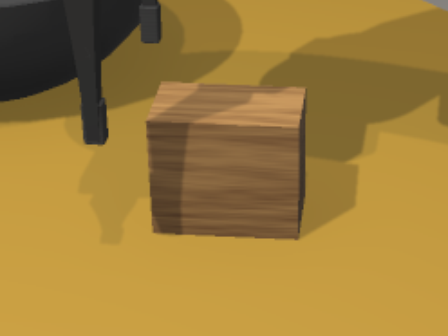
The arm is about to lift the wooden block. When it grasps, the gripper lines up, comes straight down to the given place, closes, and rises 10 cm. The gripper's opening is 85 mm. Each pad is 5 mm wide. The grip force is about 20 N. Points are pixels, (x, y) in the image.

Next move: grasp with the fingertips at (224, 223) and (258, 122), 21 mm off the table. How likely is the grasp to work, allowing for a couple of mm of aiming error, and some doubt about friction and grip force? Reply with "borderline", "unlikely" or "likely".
likely
